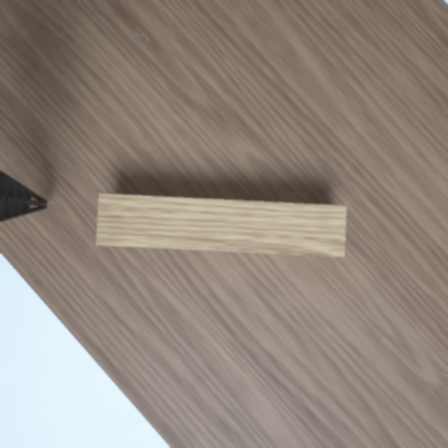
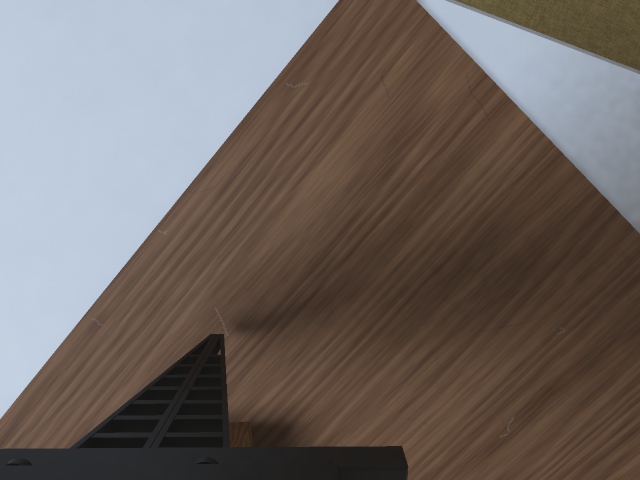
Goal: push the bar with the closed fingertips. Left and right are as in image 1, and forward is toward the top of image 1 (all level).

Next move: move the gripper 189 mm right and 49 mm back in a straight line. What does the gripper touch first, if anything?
The bar
